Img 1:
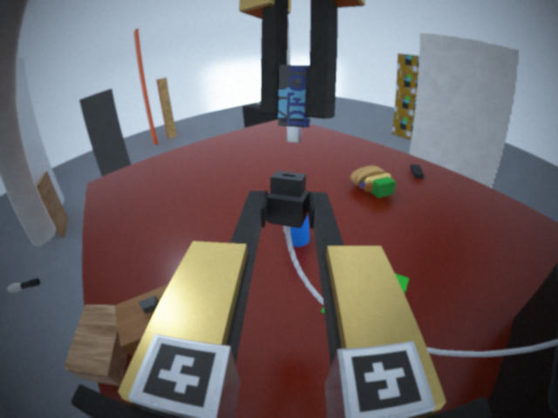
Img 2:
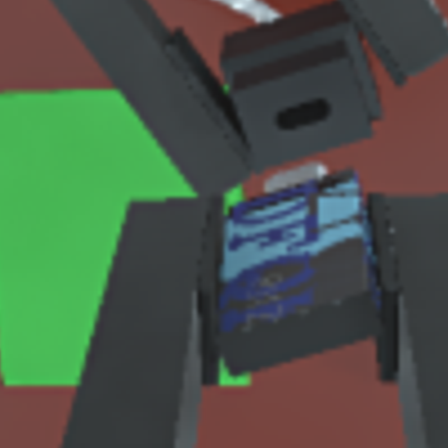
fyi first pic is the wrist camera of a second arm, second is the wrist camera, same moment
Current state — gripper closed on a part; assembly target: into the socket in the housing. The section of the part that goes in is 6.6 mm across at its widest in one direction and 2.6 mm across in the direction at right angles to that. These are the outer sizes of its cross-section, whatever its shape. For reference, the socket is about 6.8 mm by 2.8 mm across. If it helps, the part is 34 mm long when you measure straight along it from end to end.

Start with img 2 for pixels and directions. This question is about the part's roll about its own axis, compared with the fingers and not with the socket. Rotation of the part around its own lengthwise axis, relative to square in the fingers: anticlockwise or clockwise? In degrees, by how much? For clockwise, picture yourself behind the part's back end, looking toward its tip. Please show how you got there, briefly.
Across its tip, its midline runs from [267, 188] to [325, 170]
Square in the fingers, that would run from [266, 179] to [326, 178]
So it's rolled about 18° anticlockwise
Answer: anticlockwise, 18°
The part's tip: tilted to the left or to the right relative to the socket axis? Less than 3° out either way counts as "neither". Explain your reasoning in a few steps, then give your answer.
Tip at [296, 179]
30 mm back along its center line: [298, 310]
If it were straight, that would be at [297, 308]
The difference has a component of 0.8 px to the right
At about 11.58 px/mm, that's 0.8 / 11.58 = 0.1 mm
Its back end leans asin(0.1 / 30) = 0° that way
Answer: neither
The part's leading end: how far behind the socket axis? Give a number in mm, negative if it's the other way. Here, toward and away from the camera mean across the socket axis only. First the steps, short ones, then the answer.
Img 2: tip at [296, 179], socket at [302, 115]
Img 1: tip at [293, 141], socket at [288, 175]
Let g be the gap along the axis, d the offset away from img 2's camera, and s the offset to the right in img 2
s ≈ -0.9 mm
In img 2 it looks 6.9 mm out along the axis: 0.33 g + 0.95 d + 0.01 s = 6.9
In img 1 it looks 15.4 mm out along the axis: 0.95 g + 0.26 d + 0.16 s = 15.4
Solving: g = 15.9 mm, d = 1.8 mm
Answer: +1.8
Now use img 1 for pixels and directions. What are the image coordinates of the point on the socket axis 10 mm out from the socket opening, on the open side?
[289, 154]
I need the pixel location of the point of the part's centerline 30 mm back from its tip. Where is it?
[295, 75]
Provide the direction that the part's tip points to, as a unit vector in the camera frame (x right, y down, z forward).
[-0.02, 0.91, 0.42]
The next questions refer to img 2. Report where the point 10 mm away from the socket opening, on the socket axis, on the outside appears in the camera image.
[303, 144]
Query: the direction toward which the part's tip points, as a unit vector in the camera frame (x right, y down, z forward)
[0.04, -0.46, 0.89]
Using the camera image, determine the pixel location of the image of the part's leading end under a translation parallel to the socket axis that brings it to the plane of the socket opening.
[295, 129]
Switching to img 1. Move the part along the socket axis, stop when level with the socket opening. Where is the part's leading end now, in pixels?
[292, 174]
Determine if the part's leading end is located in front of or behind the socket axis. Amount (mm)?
behind, 1.1 mm
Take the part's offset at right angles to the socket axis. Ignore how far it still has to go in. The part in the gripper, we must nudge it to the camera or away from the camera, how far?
To the camera, 1.1 mm.
